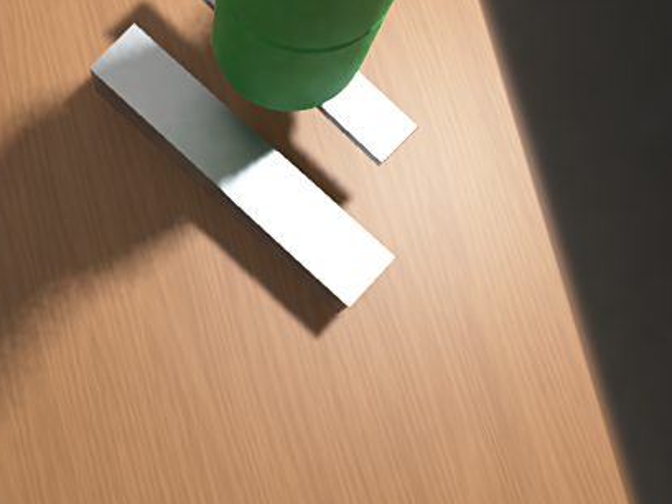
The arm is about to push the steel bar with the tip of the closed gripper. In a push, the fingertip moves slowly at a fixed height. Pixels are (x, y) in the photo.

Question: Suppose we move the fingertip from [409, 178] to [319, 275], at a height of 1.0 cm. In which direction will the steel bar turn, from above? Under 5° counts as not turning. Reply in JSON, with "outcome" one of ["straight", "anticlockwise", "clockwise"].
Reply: {"outcome": "clockwise"}
